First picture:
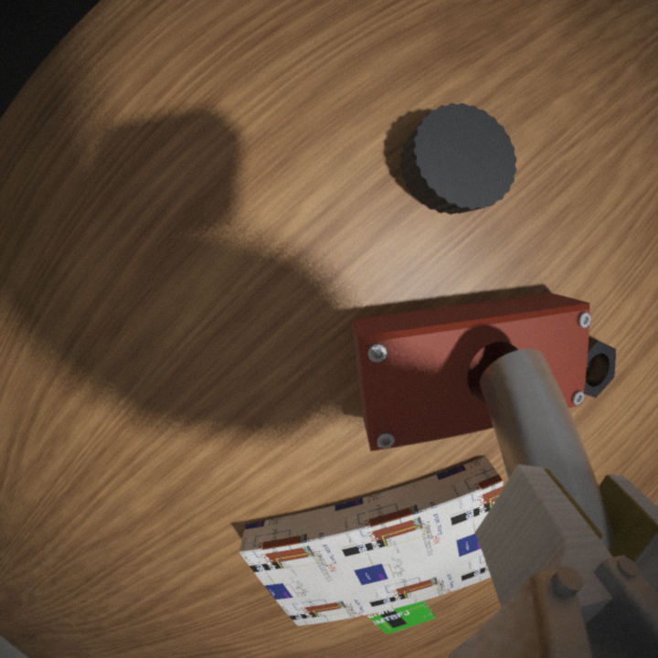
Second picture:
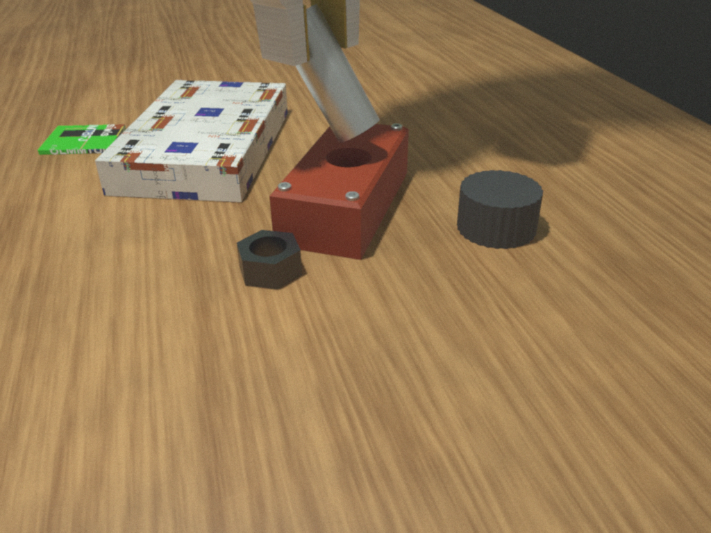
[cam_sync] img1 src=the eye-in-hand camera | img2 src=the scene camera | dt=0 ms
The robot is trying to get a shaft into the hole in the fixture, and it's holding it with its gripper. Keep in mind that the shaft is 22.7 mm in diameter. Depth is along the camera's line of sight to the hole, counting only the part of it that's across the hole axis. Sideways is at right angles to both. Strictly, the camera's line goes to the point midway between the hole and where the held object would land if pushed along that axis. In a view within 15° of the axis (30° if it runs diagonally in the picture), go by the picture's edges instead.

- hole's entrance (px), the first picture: [496, 373]
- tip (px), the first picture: [513, 373]
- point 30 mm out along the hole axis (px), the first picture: [541, 408]
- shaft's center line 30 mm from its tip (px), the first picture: [545, 460]
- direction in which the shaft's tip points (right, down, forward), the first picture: [-0.02, -0.71, 0.71]
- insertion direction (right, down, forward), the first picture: [-0.01, -0.22, 0.97]
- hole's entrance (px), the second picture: [348, 157]
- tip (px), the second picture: [359, 130]
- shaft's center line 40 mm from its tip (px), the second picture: [317, 55]
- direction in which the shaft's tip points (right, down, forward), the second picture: [0.49, 0.82, 0.30]
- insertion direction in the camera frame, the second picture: [0.01, 0.82, 0.57]
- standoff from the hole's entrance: 14 mm
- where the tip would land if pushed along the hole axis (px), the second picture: [359, 157]
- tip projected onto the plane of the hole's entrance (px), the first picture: [493, 359]
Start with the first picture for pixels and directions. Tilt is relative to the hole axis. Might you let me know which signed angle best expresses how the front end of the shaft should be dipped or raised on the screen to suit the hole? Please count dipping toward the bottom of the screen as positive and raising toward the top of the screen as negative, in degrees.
+26°
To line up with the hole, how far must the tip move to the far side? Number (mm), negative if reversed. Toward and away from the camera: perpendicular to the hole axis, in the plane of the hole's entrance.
4
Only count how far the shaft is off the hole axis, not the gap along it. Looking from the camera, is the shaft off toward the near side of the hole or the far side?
Near side
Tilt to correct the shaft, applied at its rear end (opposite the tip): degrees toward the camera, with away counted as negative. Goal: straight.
19°
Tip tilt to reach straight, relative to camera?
19° away from the camera.
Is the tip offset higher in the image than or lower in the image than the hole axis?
higher
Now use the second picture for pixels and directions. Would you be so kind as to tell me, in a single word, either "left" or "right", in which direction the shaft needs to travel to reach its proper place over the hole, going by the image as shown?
left
